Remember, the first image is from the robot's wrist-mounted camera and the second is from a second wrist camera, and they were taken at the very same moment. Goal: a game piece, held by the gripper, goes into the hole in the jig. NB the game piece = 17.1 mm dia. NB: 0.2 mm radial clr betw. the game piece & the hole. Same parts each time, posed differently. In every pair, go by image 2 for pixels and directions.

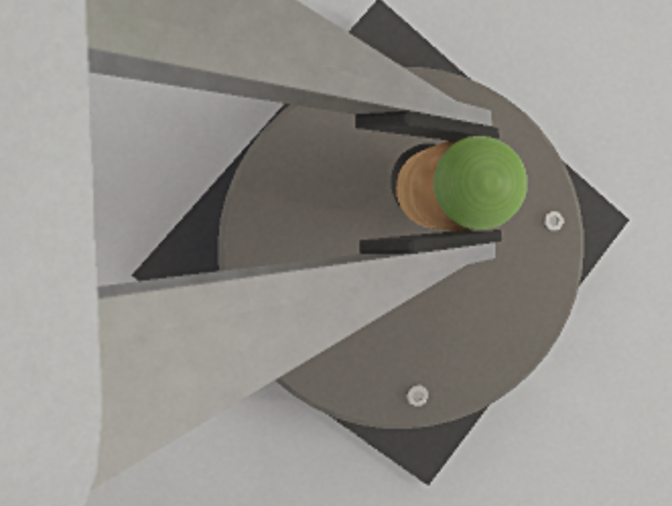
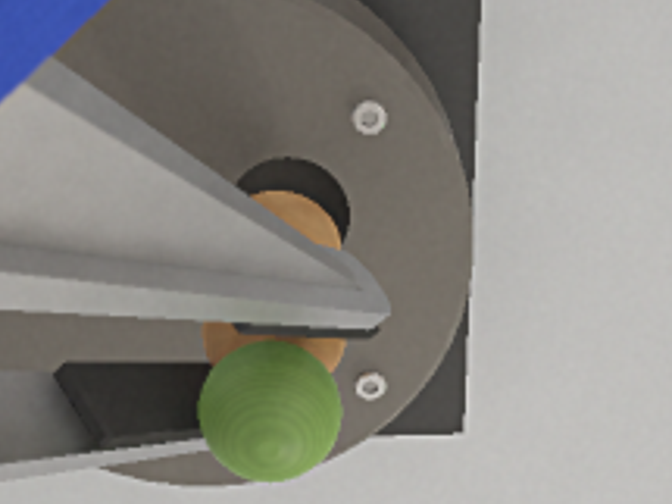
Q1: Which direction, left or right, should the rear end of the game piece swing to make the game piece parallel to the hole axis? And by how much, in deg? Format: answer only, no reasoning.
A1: 0°
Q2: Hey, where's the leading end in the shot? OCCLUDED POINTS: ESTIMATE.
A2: (278, 248)
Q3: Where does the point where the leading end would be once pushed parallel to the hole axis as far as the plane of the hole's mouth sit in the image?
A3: (279, 222)
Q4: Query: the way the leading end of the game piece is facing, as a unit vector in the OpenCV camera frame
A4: [-0.08, -0.52, 0.85]
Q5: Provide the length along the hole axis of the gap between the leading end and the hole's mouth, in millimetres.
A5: 9 mm

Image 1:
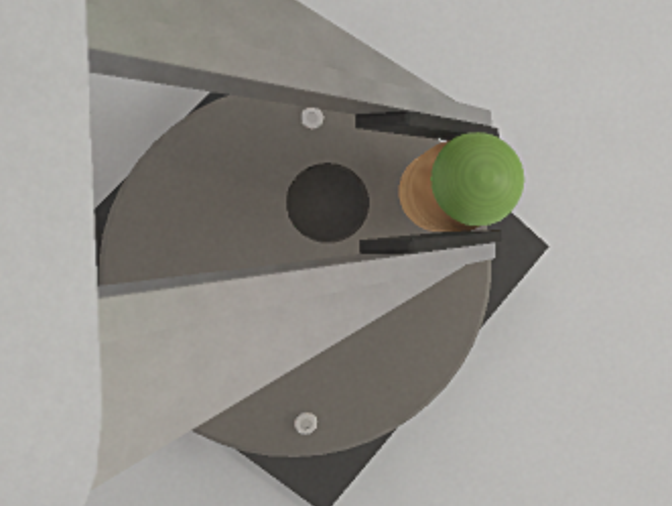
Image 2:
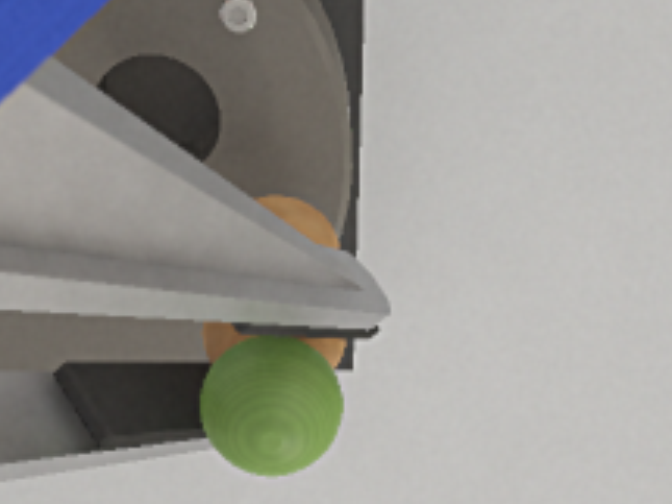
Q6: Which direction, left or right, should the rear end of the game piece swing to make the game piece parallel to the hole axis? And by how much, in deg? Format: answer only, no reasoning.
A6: 0°
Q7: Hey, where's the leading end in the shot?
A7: (277, 254)
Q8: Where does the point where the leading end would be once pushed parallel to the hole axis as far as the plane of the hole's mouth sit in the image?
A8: (279, 225)
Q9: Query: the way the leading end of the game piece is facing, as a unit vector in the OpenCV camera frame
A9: [-0.09, -0.48, 0.87]
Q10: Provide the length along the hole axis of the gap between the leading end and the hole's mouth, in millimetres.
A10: 10 mm

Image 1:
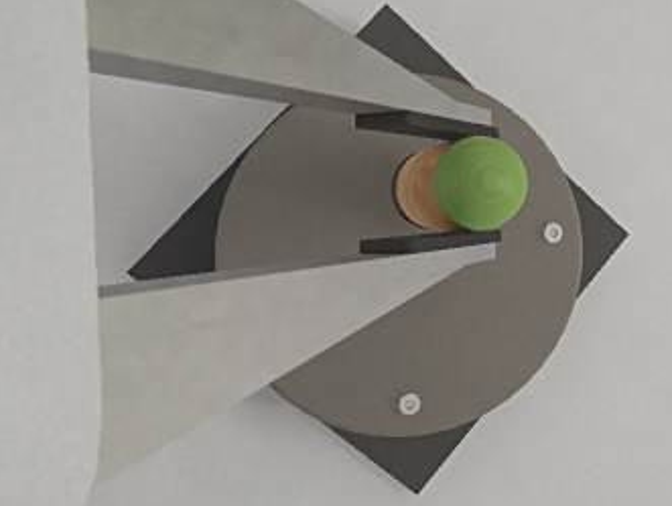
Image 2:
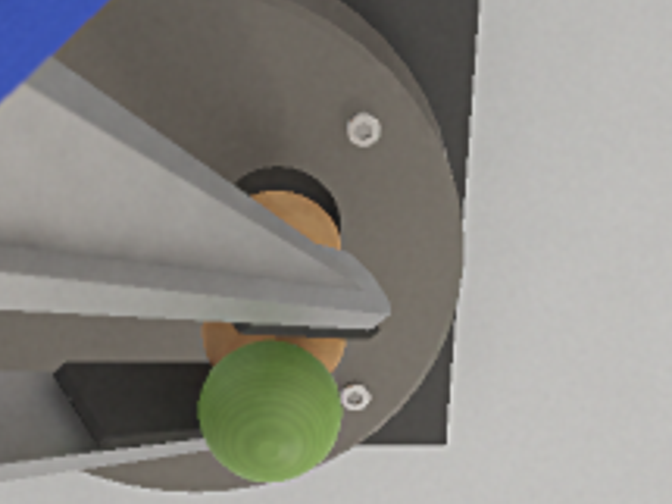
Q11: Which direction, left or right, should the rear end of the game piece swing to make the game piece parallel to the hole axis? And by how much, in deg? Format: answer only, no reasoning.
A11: 0°
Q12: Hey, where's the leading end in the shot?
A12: (278, 248)
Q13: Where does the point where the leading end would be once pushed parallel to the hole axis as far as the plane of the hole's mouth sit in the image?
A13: (279, 224)
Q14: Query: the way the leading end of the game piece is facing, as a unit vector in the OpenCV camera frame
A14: [-0.08, -0.52, 0.85]
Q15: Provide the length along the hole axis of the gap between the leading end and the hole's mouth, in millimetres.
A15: 8 mm
